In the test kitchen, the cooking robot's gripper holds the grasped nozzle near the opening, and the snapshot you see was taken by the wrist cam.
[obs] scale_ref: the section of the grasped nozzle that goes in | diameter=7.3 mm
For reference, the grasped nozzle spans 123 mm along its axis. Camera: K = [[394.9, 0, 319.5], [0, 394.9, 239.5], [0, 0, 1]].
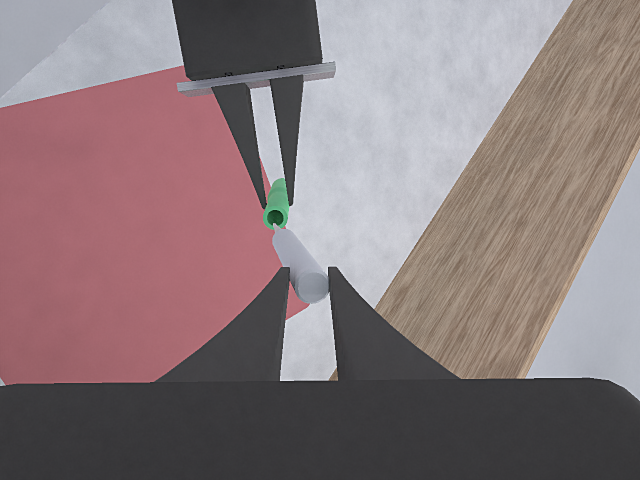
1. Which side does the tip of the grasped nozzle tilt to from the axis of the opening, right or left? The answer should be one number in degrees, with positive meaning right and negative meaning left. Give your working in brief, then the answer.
Tip at [274, 224]
50 mm back along its center line: [284, 241]
If it were straight, that would be at [267, 249]
The difference has a component of 14.2 px right
At about 1.95 px/mm, that's 14.2 / 1.95 = 7.3 mm
Its tail end leans asin(7.3 / 50) = 8° that way, so its tip points left
Answer: -8
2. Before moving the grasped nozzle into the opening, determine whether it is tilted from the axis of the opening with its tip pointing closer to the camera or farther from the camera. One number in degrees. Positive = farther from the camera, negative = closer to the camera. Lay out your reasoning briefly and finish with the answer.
Tip at [274, 224]
50 mm back along its center line: [284, 241]
If it were straight, that would be at [267, 249]
The difference has a component of 11.7 px closer to the camera
At about 1.84 px/mm, that's 11.7 / 1.84 = 6.4 mm
Its tail end leans asin(6.4 / 50) = 7° that way, so its tip points farther from the camera
Answer: 7
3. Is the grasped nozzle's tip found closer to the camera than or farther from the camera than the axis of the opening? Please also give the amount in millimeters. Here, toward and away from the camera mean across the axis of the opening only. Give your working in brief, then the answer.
Tip at [274, 224], opening at [275, 218]
Gap along the axis ≈ 7.7 mm
Pushed straight in, it lands at [274, 221]
Its miss has a component of 3.1 px farther from the camera
Scale that way ≈ 1.47 px/mm
Offset = 3.1 / 1.47 = 2.1 mm
Answer: farther, 2.1 mm
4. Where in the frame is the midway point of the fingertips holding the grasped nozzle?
[308, 273]
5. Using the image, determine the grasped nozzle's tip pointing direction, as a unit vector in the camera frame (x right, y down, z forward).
[-0.22, -0.21, 0.95]
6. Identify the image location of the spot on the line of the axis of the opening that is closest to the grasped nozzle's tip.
[274, 221]
